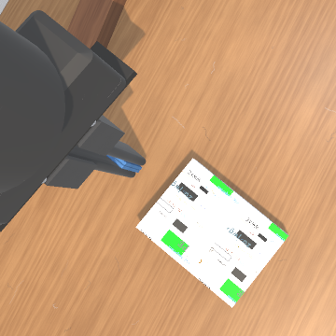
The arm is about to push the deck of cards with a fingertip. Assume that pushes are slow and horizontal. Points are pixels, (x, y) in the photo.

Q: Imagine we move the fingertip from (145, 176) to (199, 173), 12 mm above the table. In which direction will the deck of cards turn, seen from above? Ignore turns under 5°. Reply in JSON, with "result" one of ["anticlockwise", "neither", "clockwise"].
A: {"result": "clockwise"}
